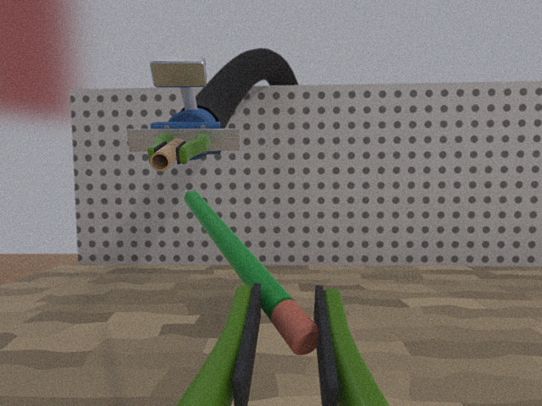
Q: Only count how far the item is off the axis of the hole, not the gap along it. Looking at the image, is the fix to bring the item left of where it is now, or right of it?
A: The fix is to bring it left.

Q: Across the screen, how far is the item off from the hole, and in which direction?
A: 18 mm to the right

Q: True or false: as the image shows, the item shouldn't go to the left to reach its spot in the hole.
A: False

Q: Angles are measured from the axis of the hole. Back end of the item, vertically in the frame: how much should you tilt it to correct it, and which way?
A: 2°, up

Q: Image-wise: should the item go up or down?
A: Up

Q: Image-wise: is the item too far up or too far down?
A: Too far down

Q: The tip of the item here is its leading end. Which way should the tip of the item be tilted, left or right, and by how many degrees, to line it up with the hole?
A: Right, 21 degrees
